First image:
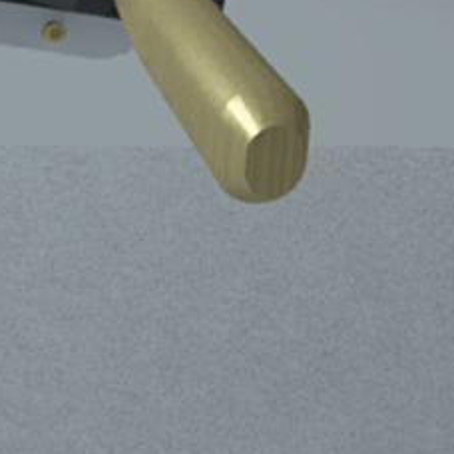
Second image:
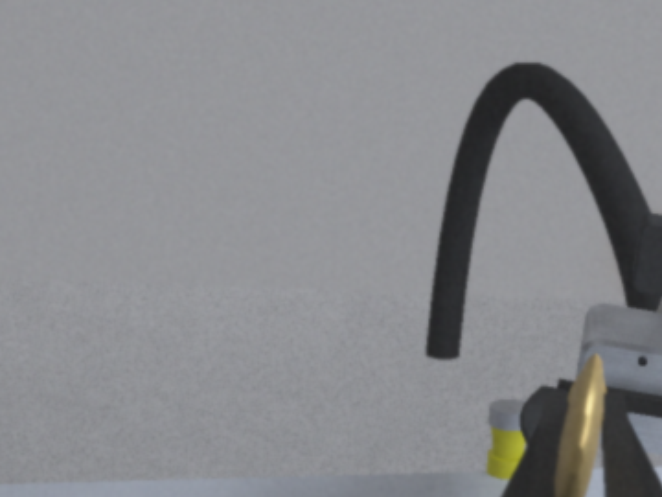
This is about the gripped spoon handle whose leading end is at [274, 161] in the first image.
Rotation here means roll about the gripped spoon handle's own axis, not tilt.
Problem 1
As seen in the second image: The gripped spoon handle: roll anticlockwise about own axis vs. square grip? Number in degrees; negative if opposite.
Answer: -11
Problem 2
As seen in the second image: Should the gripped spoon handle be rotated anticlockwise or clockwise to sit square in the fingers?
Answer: Anticlockwise
